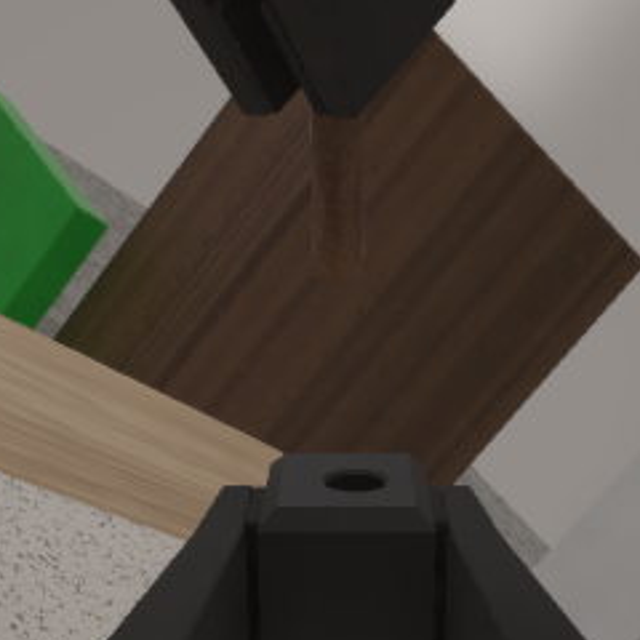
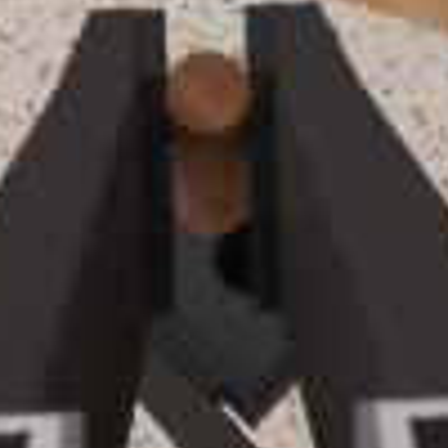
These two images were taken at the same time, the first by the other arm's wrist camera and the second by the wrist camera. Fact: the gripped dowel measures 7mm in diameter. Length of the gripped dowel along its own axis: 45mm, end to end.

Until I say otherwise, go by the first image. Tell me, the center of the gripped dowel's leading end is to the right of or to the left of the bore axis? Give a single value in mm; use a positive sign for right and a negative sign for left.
-2.6
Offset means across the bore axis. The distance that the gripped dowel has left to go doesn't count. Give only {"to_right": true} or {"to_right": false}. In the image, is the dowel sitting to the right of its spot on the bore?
{"to_right": false}
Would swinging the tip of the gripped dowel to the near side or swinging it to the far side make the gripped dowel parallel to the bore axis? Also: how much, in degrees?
1 degree to the far side
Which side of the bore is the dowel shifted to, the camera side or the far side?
The far side, 3.9 mm.
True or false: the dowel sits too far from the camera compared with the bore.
True
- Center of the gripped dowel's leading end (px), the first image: [337, 274]
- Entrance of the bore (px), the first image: [355, 479]
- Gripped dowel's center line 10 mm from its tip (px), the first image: [337, 198]
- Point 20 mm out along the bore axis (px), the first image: [356, 340]
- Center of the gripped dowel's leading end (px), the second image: [211, 203]
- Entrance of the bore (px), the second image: [251, 256]
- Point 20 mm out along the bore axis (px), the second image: [253, 225]
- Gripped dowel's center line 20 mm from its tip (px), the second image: [209, 160]
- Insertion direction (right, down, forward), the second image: [0.00, 0.25, 0.97]
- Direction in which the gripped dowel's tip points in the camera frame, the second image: [0.00, 0.27, 0.96]
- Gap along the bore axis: 28.1 mm
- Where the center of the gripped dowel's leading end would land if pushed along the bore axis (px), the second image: [213, 249]
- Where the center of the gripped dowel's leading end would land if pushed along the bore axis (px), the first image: [337, 471]
